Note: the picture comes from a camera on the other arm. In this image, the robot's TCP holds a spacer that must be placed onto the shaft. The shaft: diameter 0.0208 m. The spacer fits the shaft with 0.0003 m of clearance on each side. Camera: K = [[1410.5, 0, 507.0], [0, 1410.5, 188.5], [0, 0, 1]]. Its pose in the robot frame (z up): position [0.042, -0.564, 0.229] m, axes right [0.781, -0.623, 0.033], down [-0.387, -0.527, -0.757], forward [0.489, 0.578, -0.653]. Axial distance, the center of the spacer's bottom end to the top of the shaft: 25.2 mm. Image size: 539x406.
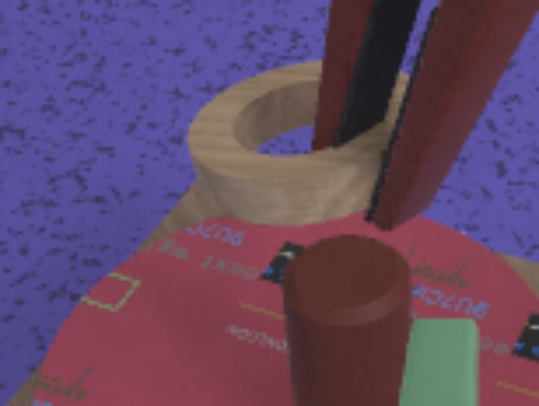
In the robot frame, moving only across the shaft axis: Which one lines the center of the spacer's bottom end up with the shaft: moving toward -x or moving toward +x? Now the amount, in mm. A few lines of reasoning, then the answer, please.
Move to the right ≈ 3.6 mm, along [0.86, -0.51, 0.00]
Move further from the camera ≈ 2.7 mm, along [0.51, 0.86, 0.00]
x: 3.6 × 0.86 + 2.7 × 0.51 = 4.5 mm
Answer: +x, 4.5 mm
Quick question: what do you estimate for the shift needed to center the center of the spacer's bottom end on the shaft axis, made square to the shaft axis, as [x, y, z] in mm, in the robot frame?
[4.4, 0.5, 0.0]
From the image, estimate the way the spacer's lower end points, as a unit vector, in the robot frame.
[0.03, -0.20, -0.98]
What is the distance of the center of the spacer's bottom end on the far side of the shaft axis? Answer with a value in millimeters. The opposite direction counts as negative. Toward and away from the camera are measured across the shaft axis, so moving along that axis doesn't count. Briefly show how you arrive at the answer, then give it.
Lower end at [315, 160], shaft at [346, 270]
Gap along the axis ≈ 25.2 mm
Pushed straight on, it lands at [324, 283]
Its miss has a component of 11.7 px nearer to the camera
Scale that way ≈ 4.4 px/mm
Offset = 11.7 / 4.4 = 2.7 mm
Answer: -2.7
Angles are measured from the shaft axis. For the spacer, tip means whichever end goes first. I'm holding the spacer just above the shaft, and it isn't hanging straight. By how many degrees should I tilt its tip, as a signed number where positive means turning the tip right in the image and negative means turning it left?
-7°
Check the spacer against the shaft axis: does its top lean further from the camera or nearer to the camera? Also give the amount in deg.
Further, 9 degrees
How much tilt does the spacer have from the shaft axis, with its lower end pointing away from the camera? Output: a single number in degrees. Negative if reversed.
-9
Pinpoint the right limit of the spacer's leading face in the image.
[430, 140]
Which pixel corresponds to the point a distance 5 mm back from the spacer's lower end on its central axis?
[309, 131]
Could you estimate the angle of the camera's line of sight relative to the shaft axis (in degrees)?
46 degrees
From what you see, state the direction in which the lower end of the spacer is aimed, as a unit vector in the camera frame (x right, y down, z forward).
[0.11, 0.83, 0.54]
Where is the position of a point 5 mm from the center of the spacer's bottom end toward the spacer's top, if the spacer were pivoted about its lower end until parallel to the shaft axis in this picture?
[313, 133]
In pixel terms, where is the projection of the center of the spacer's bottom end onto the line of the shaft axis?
[339, 147]
